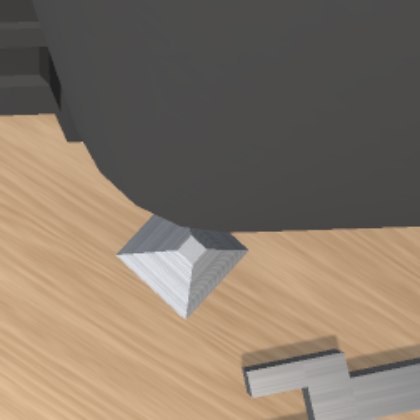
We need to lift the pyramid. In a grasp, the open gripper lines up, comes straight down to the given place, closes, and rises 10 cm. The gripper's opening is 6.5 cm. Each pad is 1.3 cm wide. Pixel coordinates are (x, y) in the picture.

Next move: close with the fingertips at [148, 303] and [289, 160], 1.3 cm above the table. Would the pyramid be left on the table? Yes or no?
No
